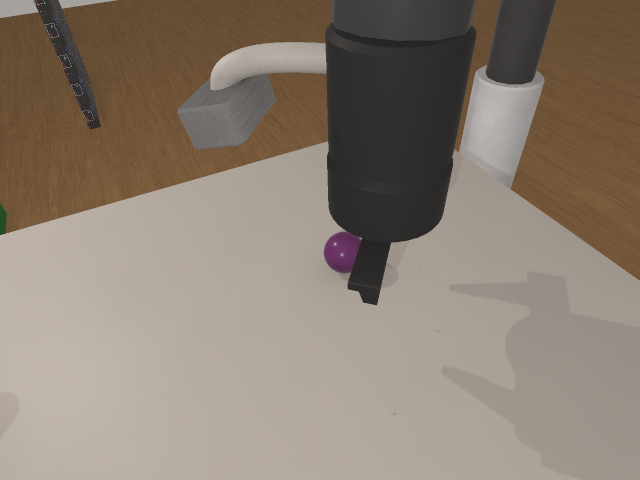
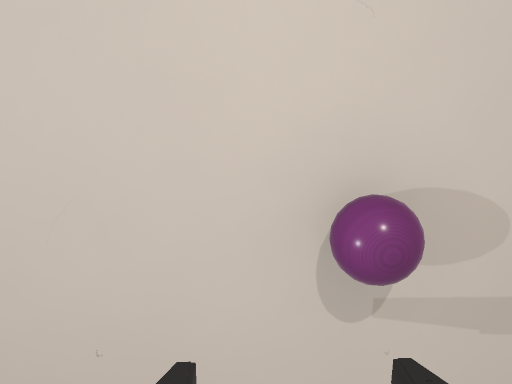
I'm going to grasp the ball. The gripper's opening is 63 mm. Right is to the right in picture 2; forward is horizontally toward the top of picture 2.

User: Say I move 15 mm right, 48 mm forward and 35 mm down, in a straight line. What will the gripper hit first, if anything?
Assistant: The ball

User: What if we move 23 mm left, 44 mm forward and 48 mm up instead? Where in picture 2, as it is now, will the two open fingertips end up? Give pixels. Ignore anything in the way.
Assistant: (9, 347) and (389, 342)

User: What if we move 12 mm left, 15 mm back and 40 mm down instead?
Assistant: (181, 339) and (325, 337)

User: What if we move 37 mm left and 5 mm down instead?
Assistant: (84, 364) and (274, 361)

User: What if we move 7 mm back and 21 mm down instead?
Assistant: (204, 351) and (369, 348)
